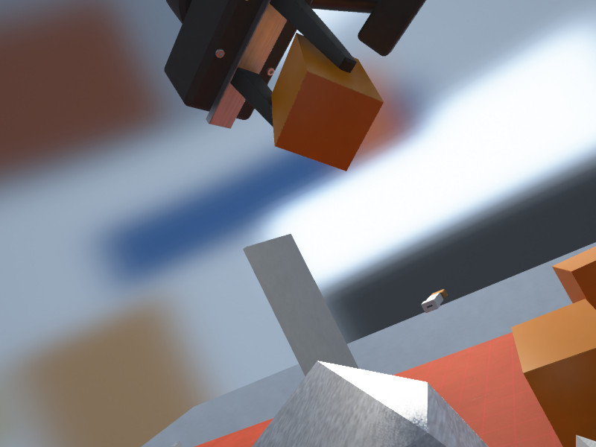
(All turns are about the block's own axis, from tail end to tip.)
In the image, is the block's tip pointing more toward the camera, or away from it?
Toward
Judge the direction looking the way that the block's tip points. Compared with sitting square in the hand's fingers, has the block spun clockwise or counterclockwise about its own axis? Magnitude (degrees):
Clockwise, 7°
